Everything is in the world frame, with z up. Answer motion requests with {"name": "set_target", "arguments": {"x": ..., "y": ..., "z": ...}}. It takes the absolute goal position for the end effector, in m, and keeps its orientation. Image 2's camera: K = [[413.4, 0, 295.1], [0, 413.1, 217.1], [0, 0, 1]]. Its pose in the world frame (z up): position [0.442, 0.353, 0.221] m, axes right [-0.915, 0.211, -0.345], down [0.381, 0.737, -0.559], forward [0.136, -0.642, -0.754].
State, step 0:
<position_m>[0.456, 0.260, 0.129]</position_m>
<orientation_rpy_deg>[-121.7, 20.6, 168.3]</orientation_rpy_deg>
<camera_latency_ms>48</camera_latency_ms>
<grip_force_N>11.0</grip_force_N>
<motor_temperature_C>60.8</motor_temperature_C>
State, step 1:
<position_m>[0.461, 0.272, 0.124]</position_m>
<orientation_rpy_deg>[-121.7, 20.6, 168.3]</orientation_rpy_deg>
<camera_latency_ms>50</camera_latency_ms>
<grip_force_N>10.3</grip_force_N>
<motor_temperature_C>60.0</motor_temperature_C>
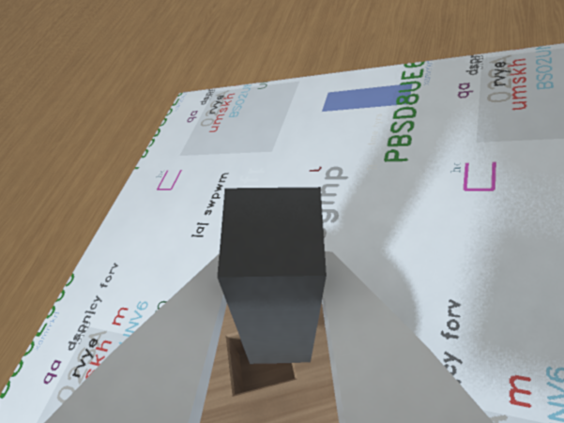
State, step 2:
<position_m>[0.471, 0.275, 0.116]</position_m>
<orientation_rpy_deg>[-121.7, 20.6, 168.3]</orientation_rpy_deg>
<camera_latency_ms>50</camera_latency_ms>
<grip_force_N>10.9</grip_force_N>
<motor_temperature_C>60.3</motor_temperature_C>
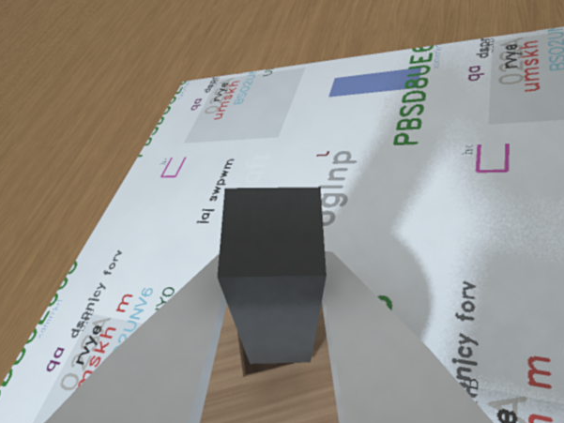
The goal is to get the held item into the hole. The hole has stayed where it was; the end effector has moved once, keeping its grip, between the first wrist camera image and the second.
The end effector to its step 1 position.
{"name": "set_target", "arguments": {"x": 0.461, "y": 0.272, "z": 0.124}}
